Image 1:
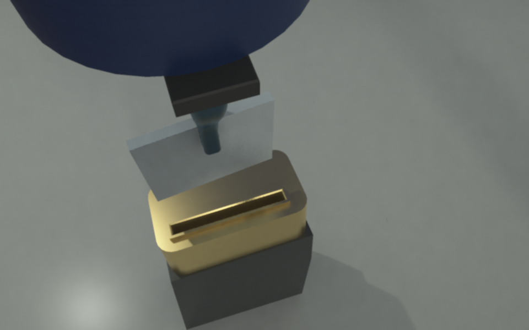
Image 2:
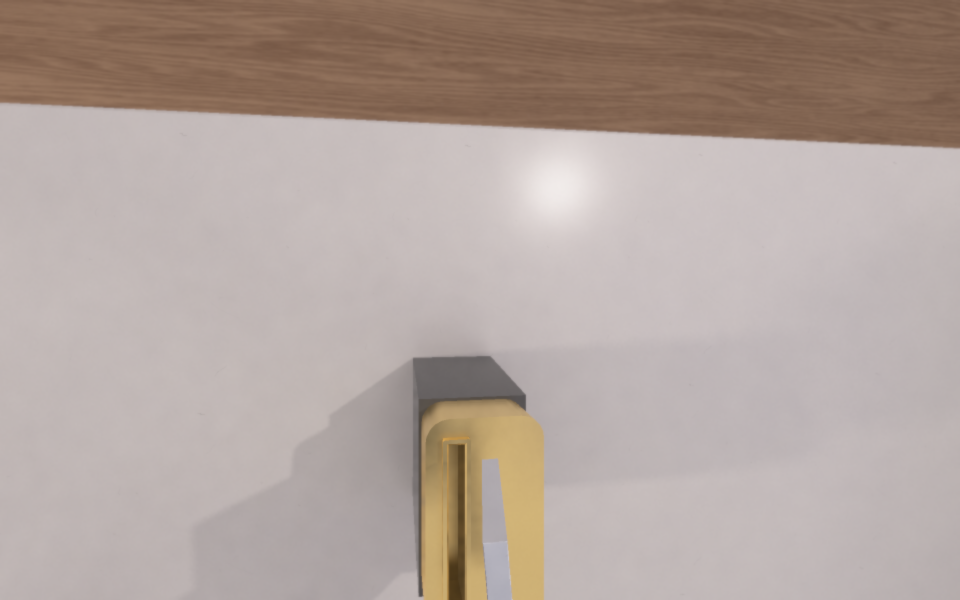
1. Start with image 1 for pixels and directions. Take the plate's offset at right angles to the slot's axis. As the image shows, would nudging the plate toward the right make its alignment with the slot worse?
No

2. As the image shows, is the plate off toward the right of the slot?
No

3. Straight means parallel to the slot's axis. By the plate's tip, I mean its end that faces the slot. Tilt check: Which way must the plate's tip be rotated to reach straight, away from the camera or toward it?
The tip must be rotated 10° toward the camera.

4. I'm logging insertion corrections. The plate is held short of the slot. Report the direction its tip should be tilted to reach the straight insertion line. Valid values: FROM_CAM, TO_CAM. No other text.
TO_CAM

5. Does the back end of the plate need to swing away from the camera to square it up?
Yes

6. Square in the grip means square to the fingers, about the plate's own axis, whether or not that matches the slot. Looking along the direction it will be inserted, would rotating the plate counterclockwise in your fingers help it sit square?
No

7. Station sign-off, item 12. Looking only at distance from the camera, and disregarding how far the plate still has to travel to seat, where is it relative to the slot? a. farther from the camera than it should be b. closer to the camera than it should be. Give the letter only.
a

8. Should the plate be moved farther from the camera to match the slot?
No

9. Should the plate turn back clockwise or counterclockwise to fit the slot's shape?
clockwise

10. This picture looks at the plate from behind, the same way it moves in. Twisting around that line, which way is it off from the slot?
Counterclockwise.

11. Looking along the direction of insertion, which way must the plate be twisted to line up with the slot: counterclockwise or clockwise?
clockwise
